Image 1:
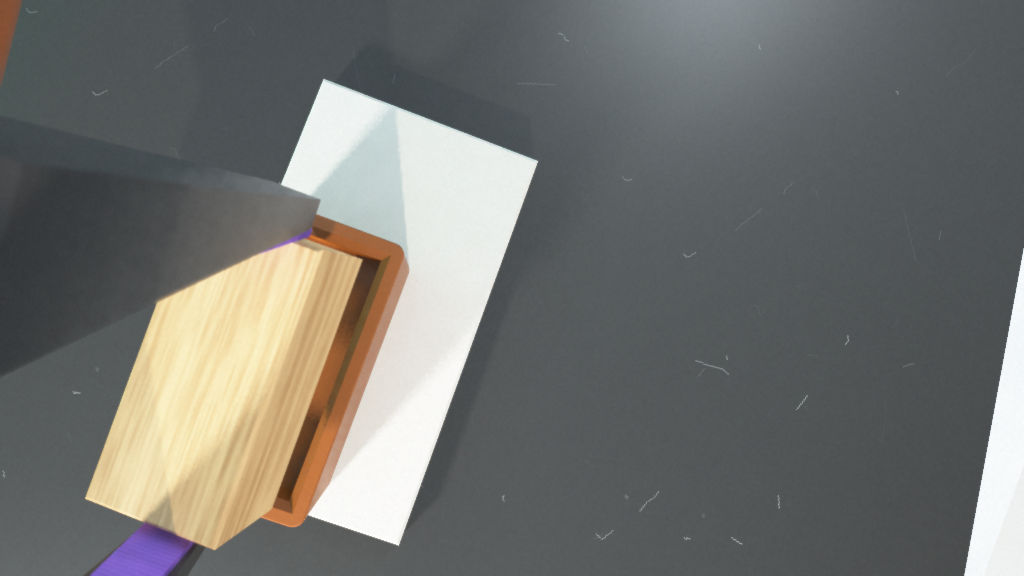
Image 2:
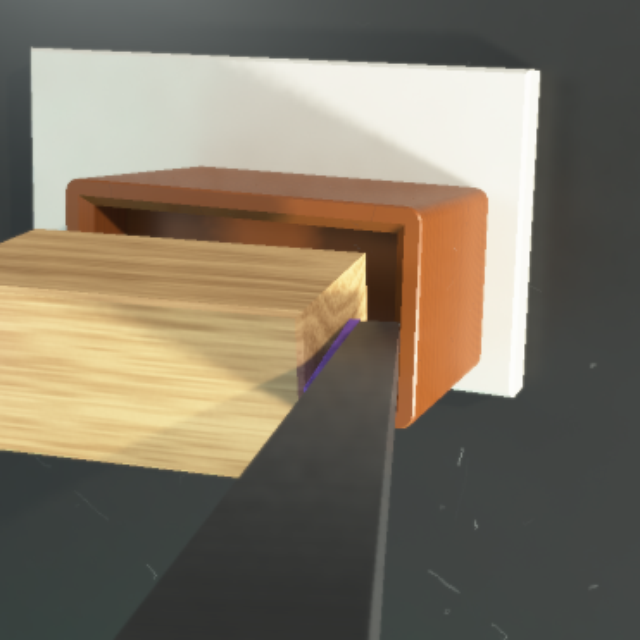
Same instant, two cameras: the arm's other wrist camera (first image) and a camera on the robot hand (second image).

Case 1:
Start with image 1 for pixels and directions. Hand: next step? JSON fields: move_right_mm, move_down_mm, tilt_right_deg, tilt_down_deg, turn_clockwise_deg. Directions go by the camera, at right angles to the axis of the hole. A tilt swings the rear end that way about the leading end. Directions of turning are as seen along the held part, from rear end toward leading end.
{"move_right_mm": 0.4, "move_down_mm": -0.8, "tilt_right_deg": 9, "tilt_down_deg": -2, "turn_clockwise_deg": 0}
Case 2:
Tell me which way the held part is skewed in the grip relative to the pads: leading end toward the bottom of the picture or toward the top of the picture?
down
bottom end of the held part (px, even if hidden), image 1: (263, 363)
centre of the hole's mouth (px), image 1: (276, 358)
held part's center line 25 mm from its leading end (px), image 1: (211, 373)
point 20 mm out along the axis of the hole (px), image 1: (255, 361)
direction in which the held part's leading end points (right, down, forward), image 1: [0.06, 0.04, 1.00]
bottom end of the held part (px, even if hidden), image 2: (203, 313)
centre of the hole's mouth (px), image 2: (232, 299)
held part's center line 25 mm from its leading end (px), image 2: (122, 372)
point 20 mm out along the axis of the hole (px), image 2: (166, 323)
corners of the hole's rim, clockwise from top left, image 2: (86, 206), (393, 234), (387, 400), (88, 357)
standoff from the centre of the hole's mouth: 10.6 mm
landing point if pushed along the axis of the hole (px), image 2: (236, 301)
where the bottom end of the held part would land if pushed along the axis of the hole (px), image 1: (274, 361)
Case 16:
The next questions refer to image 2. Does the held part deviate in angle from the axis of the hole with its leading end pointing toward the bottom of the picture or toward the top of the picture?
up
